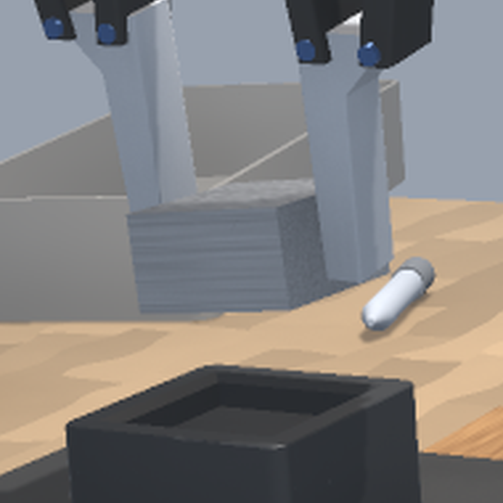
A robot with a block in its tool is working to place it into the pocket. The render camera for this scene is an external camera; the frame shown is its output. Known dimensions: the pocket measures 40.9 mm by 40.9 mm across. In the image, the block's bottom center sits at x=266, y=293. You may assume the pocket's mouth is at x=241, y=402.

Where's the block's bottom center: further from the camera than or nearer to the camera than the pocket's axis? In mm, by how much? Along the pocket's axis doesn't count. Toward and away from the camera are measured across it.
Can't tell exactly from this view: probably between 3.0 mm nearer and 7.0 mm further. A closer look or another angle would help.
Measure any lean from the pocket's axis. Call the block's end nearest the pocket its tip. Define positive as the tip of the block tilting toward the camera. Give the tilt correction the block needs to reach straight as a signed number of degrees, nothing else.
-3
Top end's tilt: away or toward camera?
away
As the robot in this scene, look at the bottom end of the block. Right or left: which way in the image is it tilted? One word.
right
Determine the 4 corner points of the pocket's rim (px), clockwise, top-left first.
x=111, y=418, x=217, y=374, x=369, y=386, x=268, y=434
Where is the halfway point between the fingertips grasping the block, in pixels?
x=263, y=254
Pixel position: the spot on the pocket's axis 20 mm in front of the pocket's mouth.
x=235, y=313
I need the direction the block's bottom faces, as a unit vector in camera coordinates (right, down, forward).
[0.13, 0.99, 0.08]
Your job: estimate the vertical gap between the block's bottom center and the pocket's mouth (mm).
23.9 mm
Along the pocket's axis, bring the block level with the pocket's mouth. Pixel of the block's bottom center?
x=274, y=400
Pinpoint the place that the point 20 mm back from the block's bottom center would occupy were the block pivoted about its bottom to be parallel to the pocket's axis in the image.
x=259, y=203
